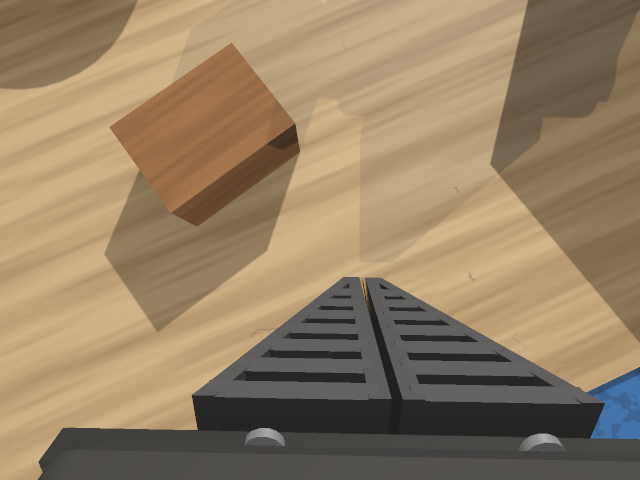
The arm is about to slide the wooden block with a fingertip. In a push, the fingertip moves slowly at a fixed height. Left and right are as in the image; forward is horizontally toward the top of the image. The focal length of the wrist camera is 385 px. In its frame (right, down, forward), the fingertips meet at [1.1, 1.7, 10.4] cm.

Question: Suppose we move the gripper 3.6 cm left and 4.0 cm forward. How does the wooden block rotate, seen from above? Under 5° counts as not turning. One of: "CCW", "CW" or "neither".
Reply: neither
